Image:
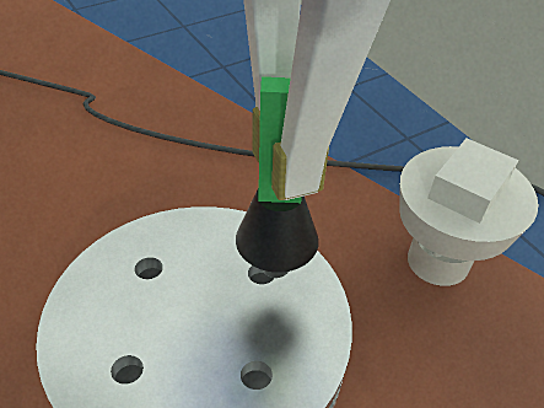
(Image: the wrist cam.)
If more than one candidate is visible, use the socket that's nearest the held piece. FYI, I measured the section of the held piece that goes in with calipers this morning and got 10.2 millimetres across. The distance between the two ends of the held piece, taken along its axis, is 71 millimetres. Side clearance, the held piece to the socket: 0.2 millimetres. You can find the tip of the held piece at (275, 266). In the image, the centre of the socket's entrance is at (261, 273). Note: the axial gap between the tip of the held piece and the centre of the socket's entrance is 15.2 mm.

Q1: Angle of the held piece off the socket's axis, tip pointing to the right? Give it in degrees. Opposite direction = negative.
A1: 0

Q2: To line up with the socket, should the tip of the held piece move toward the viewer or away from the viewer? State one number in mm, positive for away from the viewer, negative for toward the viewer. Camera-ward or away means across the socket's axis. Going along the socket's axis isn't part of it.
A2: 8.9

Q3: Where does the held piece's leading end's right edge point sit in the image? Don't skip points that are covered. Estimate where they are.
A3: (289, 267)

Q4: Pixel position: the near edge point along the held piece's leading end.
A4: (275, 278)

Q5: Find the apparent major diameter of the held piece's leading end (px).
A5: 28

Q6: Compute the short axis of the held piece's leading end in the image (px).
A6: 22

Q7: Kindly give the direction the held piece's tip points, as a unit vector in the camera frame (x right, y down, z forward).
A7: [-0.03, 0.62, 0.79]

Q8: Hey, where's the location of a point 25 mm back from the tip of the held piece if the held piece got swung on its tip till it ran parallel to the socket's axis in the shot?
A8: (278, 216)

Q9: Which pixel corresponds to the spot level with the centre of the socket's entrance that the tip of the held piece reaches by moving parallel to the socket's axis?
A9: (273, 292)
